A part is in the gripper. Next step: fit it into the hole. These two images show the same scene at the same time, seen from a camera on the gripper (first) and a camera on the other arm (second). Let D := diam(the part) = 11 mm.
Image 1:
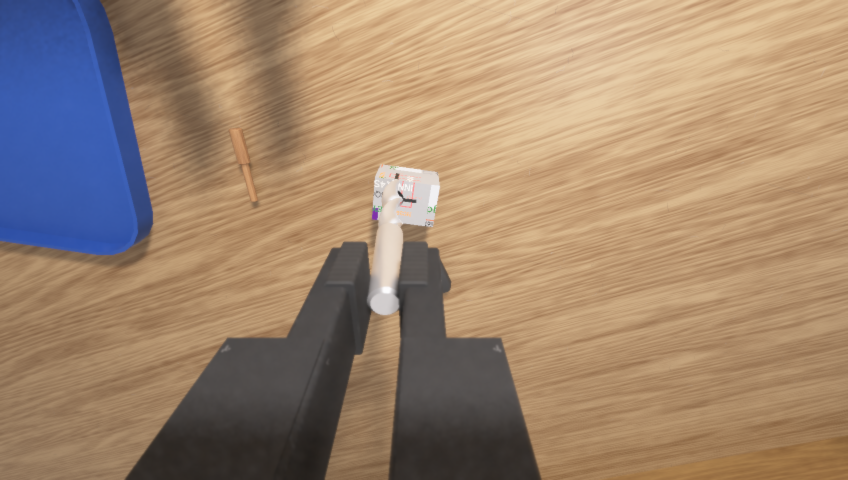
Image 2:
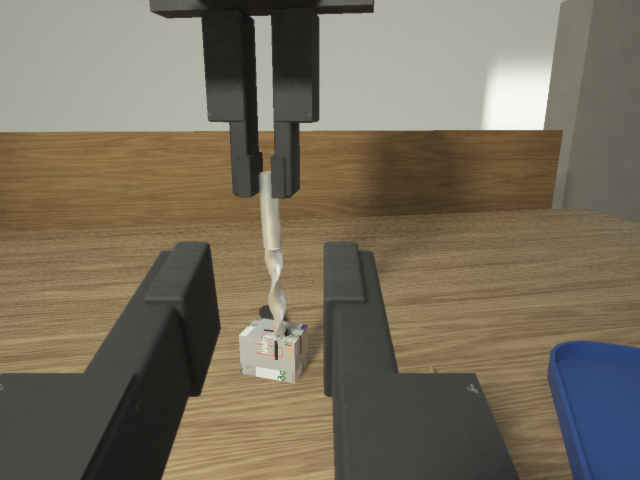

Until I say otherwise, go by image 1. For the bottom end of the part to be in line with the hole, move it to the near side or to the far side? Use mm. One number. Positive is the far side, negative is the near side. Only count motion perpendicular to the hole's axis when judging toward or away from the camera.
8.3

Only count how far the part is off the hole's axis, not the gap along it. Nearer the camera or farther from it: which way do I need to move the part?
Farther from it.

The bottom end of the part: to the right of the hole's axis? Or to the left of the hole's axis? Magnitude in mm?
2.1 mm left

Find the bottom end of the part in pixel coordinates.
(393, 187)

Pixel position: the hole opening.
(394, 198)

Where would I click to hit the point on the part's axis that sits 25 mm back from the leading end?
(391, 204)

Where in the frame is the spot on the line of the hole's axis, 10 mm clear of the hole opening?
(392, 205)

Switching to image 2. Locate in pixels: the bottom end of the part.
(279, 332)

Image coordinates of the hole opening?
(282, 332)

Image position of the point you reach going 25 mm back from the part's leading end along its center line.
(276, 295)

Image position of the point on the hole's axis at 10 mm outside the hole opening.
(282, 318)

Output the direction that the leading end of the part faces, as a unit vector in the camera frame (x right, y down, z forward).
[0.05, 0.97, 0.24]

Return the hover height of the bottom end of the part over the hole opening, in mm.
4.3

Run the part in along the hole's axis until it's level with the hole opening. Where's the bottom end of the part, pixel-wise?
(279, 339)

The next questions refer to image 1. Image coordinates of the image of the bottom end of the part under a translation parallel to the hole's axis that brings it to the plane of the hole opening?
(393, 184)
